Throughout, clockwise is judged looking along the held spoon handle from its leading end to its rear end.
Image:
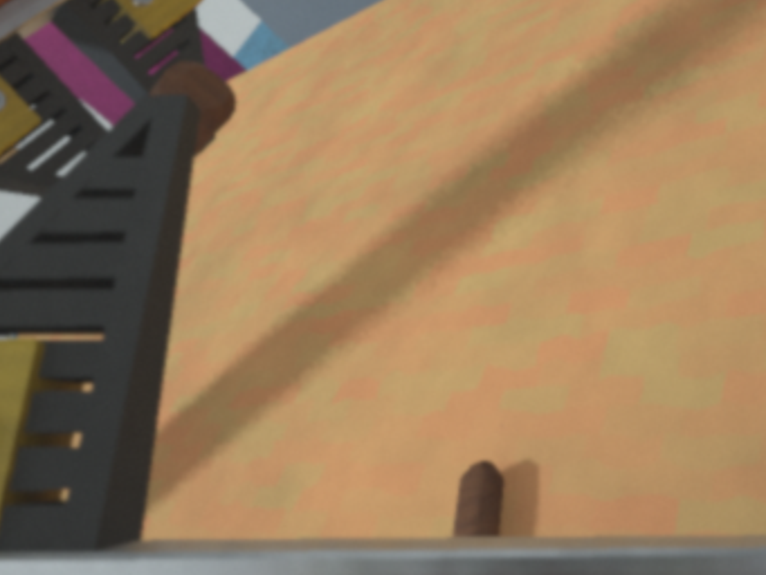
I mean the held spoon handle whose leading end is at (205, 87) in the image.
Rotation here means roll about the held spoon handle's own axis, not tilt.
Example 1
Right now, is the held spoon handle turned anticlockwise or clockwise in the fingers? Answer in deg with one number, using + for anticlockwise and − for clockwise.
9

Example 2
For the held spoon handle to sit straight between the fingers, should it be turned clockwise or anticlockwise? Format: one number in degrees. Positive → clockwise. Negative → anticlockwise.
9
